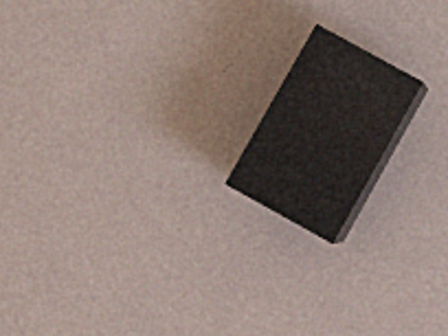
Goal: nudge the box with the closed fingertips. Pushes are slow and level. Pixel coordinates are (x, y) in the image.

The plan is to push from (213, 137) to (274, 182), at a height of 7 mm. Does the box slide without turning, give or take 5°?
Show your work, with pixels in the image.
In the image, it goes mostly right.
The center of mass is at (330, 135).
The push's line passes below the center of mass.
Pushing right, below the center of mass, turns it counterclockwise.
Answer: No
